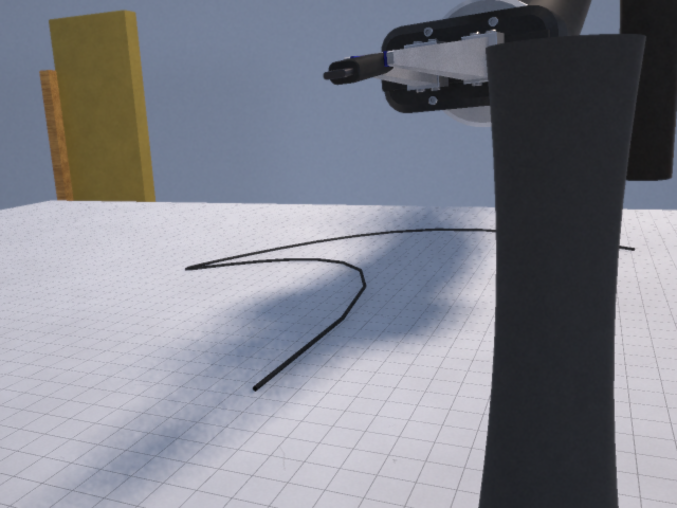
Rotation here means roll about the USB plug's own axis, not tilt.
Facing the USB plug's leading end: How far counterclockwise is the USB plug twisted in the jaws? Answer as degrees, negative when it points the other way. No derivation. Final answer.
0
